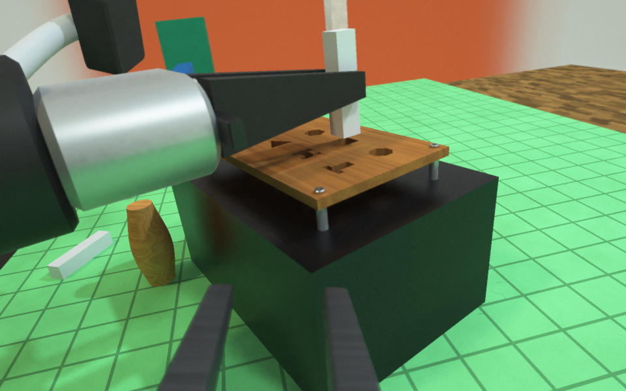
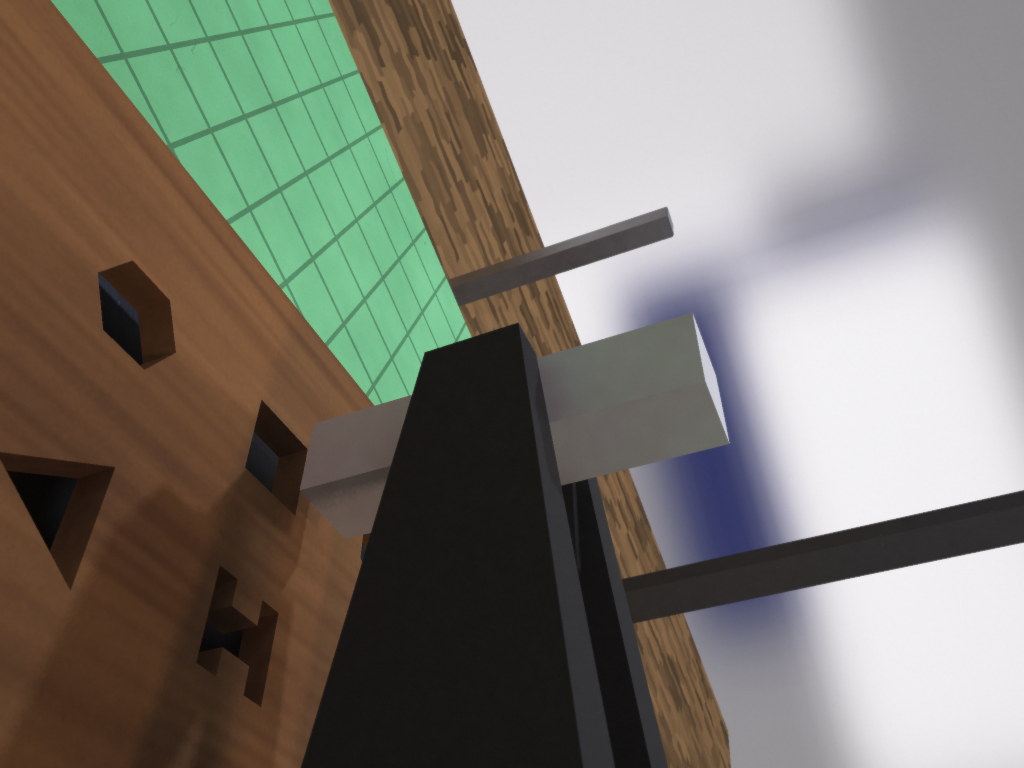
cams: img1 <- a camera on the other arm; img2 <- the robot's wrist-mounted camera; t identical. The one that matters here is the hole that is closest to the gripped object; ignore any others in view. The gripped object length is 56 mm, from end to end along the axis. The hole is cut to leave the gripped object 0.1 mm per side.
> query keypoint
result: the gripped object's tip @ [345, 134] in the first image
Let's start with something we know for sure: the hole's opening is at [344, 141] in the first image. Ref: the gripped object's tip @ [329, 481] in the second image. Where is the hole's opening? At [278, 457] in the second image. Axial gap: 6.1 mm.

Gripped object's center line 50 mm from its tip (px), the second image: [663, 390]
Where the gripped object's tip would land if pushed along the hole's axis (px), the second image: [293, 491]
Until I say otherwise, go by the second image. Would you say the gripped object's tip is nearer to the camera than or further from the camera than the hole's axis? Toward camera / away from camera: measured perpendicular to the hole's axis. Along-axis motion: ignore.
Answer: Further
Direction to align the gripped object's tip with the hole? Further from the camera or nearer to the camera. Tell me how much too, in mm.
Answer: Nearer, 2 mm
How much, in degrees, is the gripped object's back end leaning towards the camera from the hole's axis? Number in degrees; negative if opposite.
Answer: 0.4
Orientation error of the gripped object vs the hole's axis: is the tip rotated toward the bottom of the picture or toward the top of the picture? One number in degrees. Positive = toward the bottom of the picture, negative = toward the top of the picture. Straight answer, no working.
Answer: -0.4
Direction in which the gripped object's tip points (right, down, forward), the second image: [-0.92, 0.26, 0.29]
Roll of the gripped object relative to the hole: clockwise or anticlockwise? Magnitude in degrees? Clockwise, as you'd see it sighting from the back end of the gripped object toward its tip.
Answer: Clockwise, 1.8°
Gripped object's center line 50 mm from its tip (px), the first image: [339, 43]
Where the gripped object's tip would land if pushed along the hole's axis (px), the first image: [346, 144]
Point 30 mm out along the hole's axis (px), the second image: [465, 403]
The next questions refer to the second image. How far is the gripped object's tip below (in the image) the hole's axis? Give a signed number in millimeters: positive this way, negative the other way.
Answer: 5
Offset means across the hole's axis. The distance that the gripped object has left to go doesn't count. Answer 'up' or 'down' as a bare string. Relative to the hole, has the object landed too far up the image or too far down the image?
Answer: down
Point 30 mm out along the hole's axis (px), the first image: [341, 90]
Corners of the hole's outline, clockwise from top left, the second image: [261, 399], [307, 449], [295, 516], [245, 467]
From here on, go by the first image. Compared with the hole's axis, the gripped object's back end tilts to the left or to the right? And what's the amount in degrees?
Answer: Left, 0.4°
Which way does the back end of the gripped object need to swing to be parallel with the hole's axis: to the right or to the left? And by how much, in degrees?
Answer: Right, 0.4°
